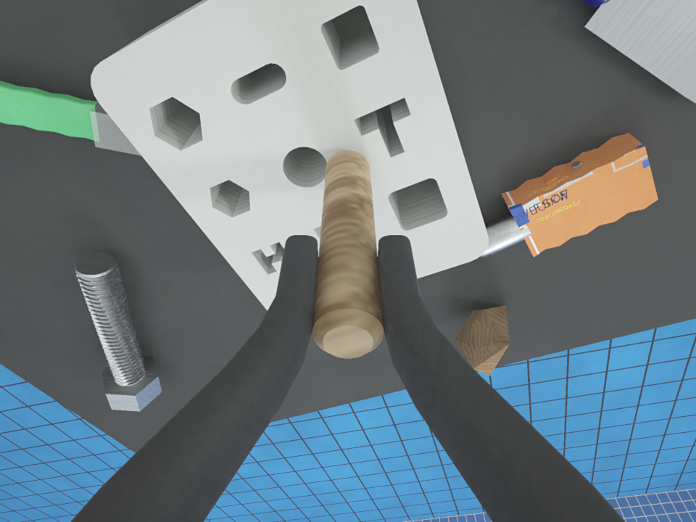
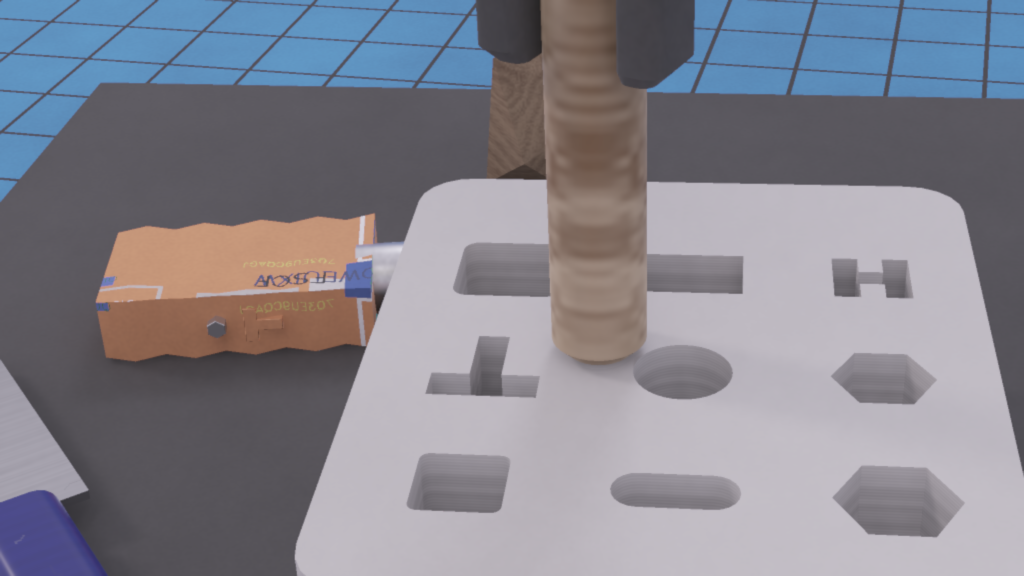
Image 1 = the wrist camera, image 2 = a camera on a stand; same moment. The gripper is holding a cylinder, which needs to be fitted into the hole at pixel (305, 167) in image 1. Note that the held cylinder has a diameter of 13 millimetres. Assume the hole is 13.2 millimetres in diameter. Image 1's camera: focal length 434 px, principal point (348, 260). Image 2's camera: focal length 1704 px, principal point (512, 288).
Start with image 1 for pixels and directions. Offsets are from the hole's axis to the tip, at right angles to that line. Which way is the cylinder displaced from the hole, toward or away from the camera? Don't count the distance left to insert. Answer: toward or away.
toward
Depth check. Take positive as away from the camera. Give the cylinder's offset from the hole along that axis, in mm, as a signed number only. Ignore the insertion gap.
-1
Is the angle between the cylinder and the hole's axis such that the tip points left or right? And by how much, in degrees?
0 deg
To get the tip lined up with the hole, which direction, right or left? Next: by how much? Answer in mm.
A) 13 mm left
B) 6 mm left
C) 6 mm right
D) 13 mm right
A
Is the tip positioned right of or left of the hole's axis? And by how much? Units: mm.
right, 13 mm
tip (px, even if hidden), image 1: (348, 167)
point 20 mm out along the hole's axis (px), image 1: (299, 203)
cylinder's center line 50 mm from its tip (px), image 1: (348, 281)
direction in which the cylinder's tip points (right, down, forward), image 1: [0.00, -0.63, 0.77]
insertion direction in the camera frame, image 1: [0.00, -0.63, 0.77]
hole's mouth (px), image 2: (682, 371)
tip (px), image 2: (599, 347)
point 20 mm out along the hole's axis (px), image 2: (684, 240)
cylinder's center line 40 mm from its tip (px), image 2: (594, 76)
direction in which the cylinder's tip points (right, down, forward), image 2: [0.04, 0.86, 0.51]
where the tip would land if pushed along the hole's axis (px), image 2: (599, 348)
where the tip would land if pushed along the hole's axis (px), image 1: (348, 167)
